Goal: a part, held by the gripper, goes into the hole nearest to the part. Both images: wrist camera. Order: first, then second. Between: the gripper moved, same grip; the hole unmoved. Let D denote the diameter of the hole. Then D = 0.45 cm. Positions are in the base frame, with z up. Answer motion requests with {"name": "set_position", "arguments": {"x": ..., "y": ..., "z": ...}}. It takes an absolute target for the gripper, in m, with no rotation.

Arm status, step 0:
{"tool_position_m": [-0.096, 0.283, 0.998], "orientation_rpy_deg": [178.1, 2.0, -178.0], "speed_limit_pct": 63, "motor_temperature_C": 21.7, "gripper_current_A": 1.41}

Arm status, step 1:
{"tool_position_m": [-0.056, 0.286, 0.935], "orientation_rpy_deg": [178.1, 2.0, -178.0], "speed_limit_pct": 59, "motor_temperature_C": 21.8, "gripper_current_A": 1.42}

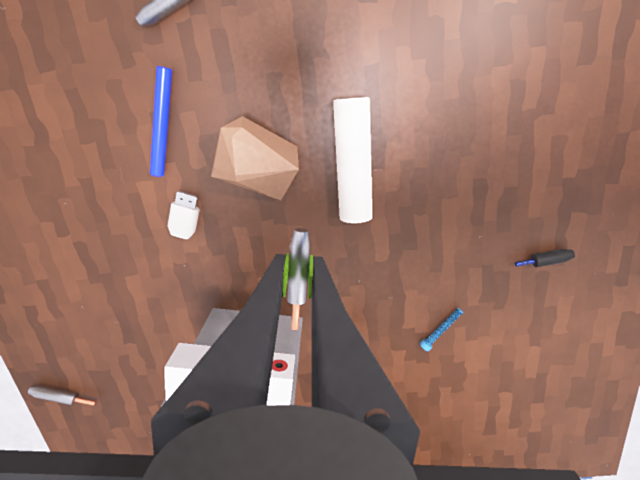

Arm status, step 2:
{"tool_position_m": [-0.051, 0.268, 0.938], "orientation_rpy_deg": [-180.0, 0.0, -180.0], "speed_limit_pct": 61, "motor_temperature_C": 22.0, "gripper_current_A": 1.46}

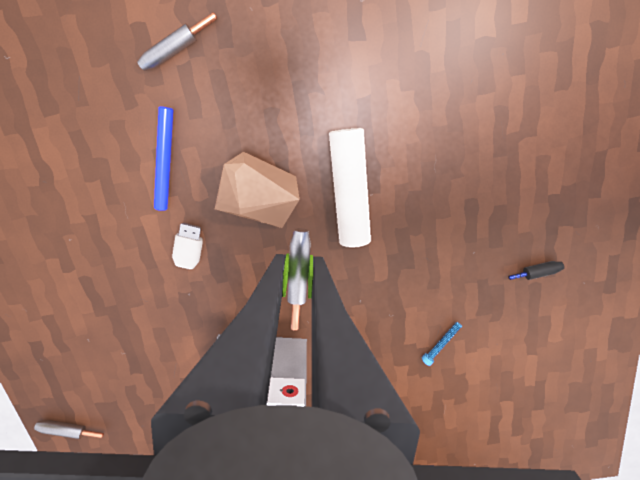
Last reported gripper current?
1.46 A

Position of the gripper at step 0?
[-0.096, 0.283, 0.998]
